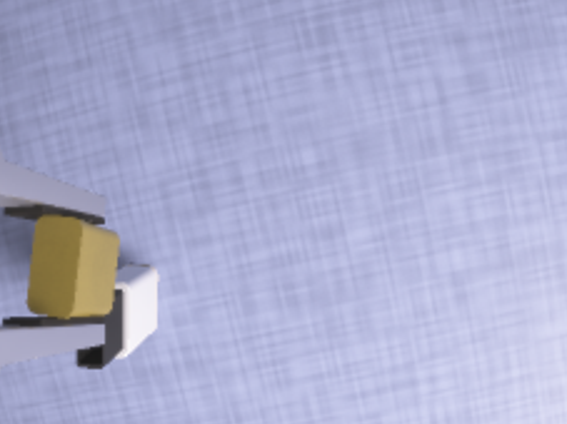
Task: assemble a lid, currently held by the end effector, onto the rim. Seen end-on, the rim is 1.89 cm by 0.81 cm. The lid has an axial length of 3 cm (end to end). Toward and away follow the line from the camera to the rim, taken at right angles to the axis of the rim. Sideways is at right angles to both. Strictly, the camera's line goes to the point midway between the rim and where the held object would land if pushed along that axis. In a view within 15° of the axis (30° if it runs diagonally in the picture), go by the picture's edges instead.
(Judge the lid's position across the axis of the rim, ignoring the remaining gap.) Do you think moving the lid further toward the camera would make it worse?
Yes

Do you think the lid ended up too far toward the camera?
Yes

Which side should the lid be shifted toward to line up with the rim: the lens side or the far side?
the far side

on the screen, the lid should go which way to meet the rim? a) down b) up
a

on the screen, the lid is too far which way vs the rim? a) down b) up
b

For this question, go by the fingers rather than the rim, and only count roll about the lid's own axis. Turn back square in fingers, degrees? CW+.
-6°

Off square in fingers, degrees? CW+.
+6°

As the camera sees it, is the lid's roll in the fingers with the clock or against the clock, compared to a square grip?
with the clock

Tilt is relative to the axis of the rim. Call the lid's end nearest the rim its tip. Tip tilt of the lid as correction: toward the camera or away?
As correction, the tip should be tilted 6° toward the camera.

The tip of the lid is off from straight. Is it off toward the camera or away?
away

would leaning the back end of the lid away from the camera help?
yes

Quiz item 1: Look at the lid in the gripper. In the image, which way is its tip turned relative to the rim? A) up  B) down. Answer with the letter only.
B

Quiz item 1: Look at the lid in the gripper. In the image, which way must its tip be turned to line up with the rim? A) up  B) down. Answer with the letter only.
A
